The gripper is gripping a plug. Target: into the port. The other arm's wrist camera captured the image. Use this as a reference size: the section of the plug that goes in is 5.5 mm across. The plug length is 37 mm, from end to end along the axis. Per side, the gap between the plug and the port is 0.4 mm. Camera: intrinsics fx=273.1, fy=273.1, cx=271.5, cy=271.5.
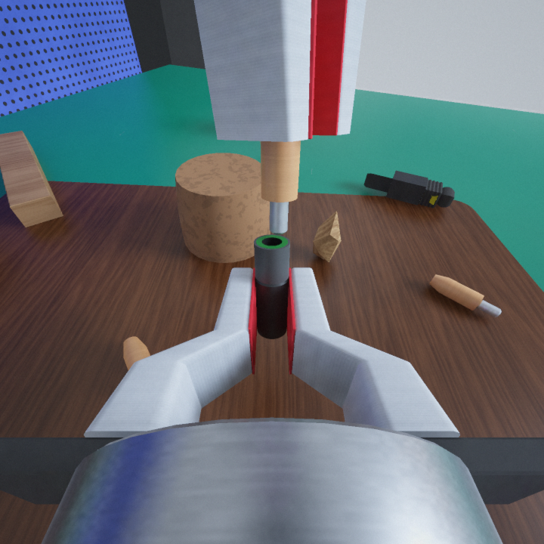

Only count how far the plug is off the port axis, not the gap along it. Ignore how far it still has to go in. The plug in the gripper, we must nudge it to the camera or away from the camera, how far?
To the camera, 3 mm.

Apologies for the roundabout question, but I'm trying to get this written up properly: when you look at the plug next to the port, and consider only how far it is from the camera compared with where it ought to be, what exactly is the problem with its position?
It's too far from the camera

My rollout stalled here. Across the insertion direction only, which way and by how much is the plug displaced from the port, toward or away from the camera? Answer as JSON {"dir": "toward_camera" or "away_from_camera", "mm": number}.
{"dir": "away_from_camera", "mm": 3}

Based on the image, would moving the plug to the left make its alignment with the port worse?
No

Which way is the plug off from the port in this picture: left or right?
right
